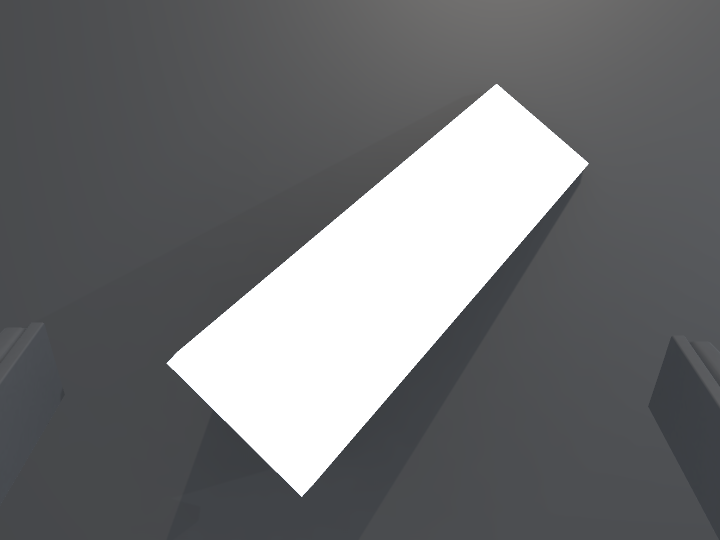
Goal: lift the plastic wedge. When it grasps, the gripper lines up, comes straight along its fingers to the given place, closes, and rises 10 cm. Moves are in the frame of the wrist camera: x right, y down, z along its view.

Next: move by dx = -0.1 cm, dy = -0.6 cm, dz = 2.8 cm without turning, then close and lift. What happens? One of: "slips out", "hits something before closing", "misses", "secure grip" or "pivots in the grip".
secure grip

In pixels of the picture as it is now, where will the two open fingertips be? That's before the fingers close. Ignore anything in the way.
[123, 303] and [582, 313]
